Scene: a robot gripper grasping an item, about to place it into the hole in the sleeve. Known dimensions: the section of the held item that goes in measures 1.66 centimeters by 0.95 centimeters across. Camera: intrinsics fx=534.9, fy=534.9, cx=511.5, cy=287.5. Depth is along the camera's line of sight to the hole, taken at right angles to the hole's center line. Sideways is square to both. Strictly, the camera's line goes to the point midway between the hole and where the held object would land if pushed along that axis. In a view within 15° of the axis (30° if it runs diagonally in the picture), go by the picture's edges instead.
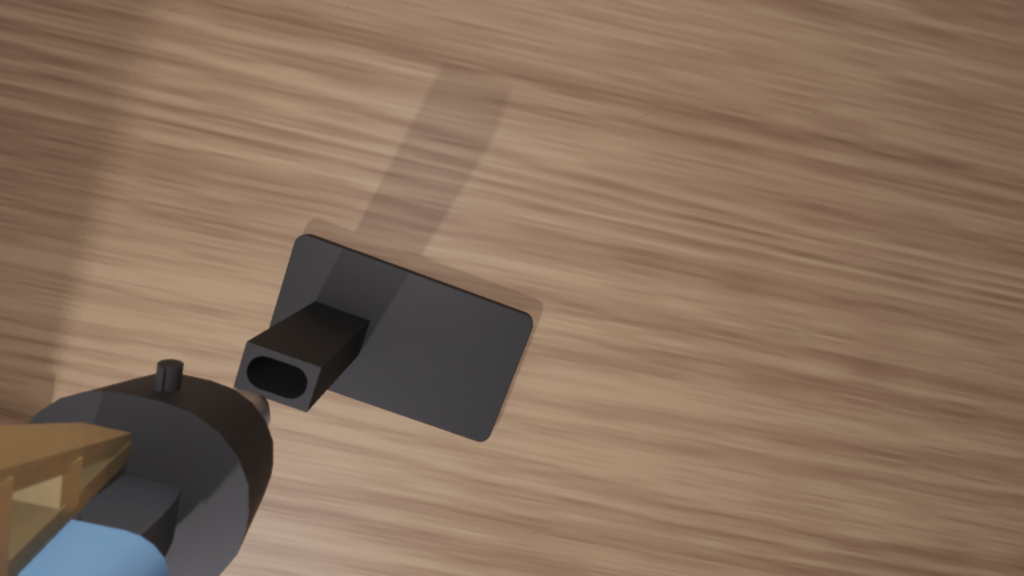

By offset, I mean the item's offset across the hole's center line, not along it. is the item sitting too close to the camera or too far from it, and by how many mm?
too close to the camera, 3 mm

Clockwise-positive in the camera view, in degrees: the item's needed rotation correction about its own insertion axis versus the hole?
7°
